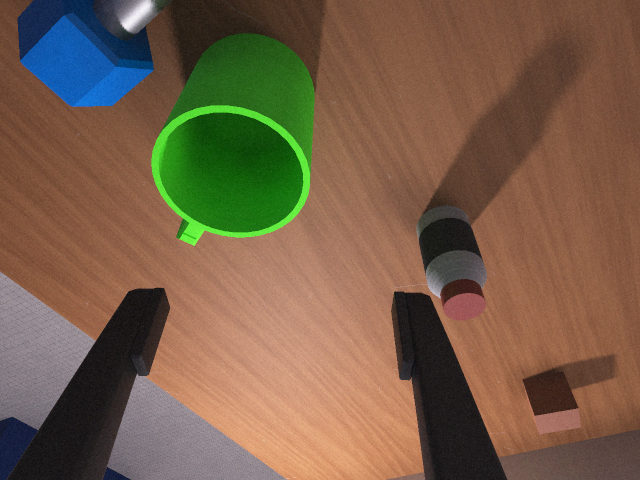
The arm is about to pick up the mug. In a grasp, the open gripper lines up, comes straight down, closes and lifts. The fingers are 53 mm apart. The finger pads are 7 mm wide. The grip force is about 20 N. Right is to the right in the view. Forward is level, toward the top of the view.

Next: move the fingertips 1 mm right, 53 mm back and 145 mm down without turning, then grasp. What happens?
It's held firmly, and lifts cleanly.
